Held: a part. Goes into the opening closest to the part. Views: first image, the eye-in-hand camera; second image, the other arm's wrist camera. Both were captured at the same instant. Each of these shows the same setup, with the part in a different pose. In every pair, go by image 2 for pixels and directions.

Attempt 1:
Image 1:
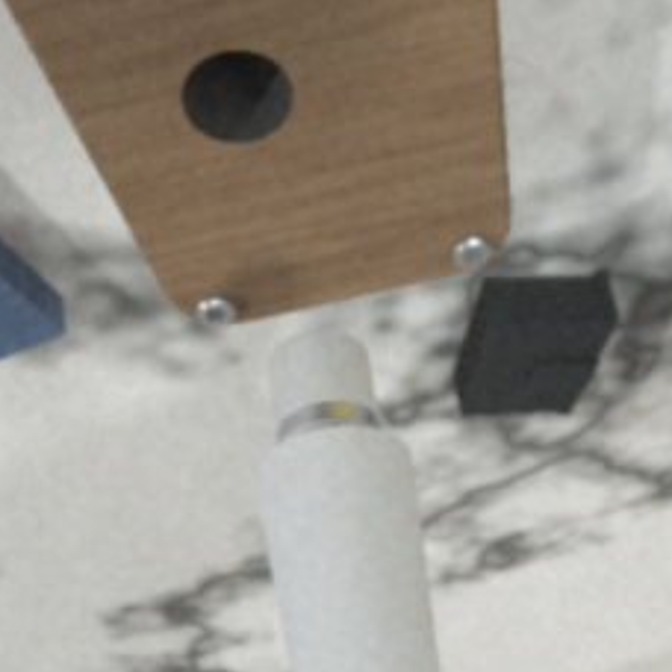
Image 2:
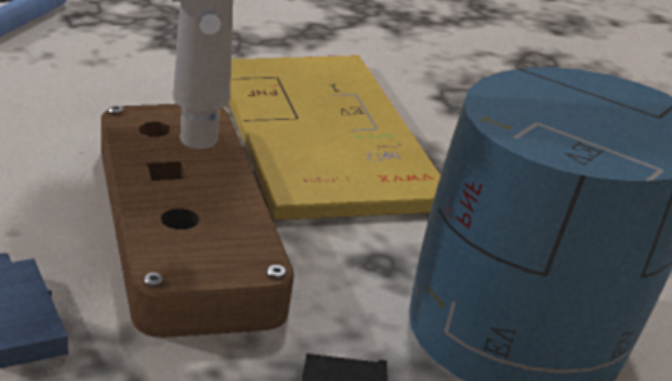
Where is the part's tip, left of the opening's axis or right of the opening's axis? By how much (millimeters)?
Right, 4.1 mm
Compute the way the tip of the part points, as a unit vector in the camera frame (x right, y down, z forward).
[-0.01, 0.77, 0.64]
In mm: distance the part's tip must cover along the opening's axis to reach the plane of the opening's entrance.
28.2 mm

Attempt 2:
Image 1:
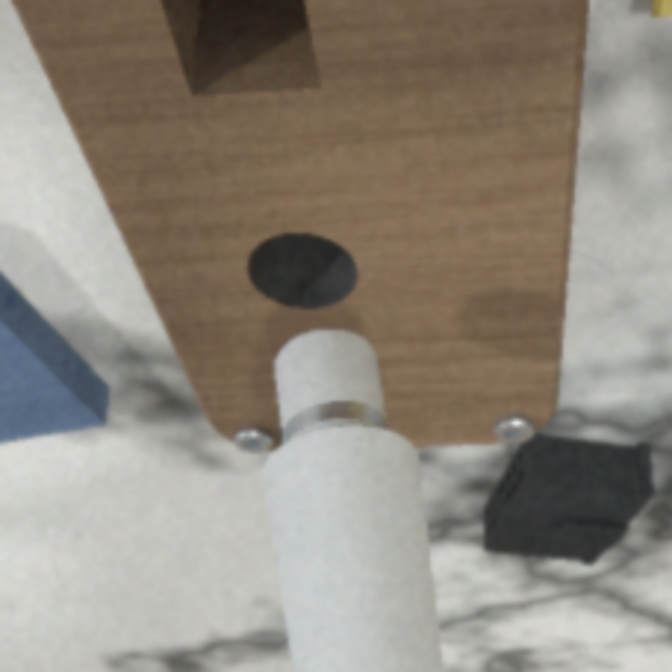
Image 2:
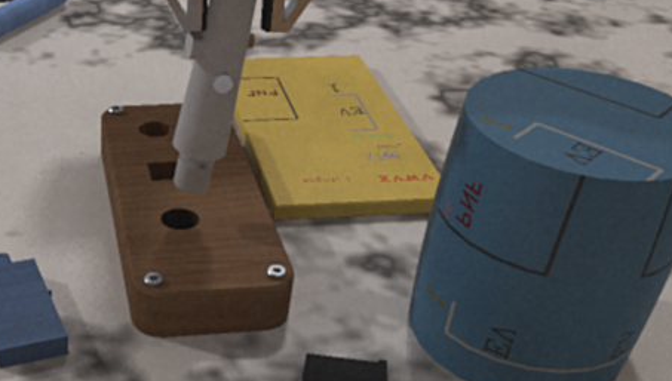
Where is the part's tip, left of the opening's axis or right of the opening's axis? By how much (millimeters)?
Right, 2.6 mm
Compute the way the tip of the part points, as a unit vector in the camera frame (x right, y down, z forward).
[-0.16, 0.76, 0.63]
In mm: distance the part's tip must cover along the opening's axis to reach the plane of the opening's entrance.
11.0 mm

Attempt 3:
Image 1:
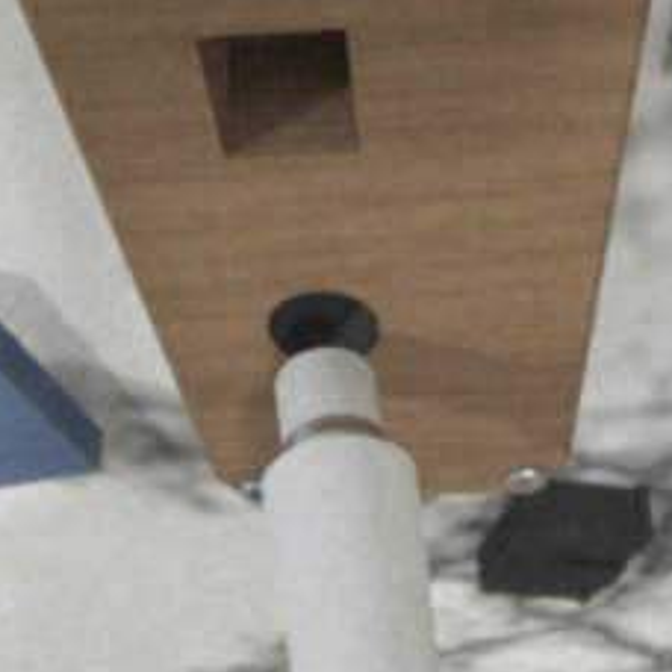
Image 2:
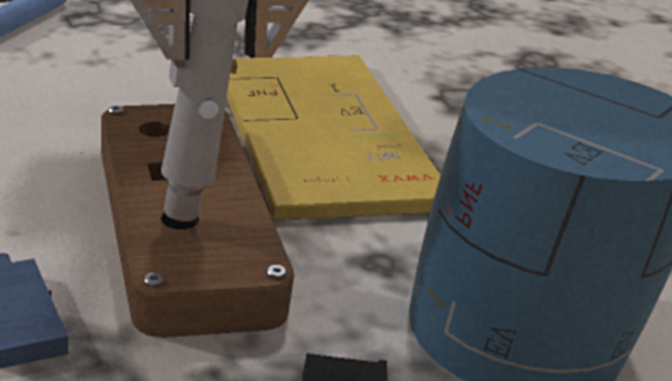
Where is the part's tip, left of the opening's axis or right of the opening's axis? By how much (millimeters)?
Right, 0.3 mm
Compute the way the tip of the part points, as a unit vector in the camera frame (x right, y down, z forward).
[-0.13, 0.80, 0.58]
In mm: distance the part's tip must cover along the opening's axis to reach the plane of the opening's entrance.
4.0 mm

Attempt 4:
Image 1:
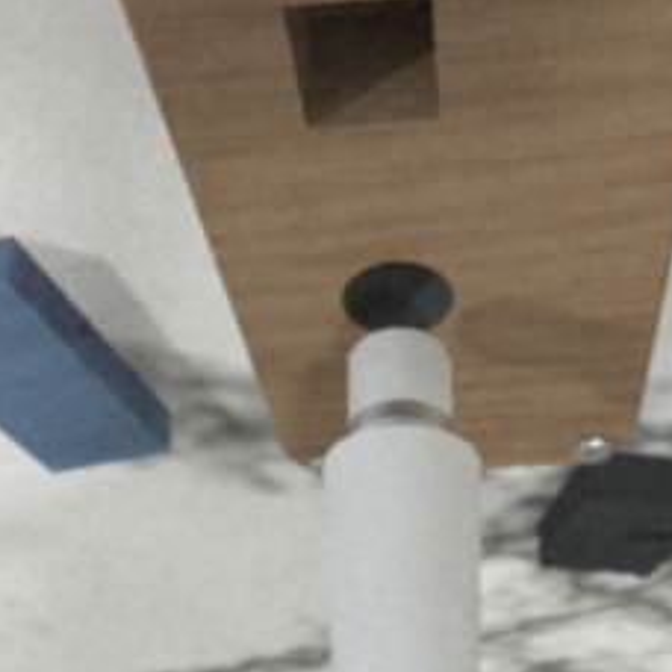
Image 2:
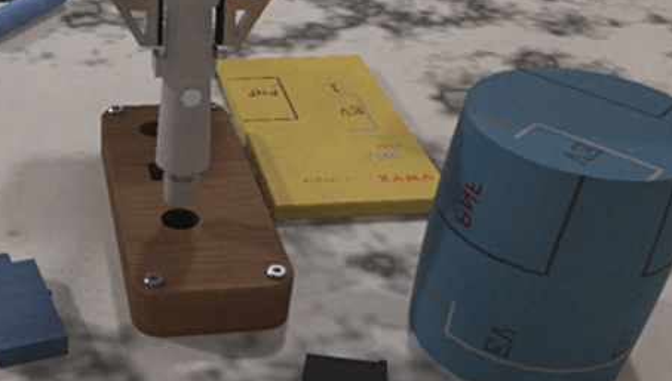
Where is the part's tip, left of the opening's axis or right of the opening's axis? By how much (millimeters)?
0.0 mm
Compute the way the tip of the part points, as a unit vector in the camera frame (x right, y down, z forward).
[-0.01, 0.77, 0.64]
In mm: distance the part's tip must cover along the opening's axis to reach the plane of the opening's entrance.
6.9 mm
